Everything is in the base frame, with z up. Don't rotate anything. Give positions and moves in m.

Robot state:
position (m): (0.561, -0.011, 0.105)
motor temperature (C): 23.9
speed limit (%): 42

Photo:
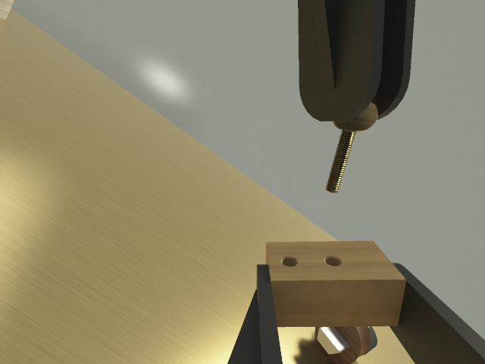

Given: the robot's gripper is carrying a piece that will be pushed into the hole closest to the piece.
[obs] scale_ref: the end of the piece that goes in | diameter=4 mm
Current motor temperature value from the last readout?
23.9 C
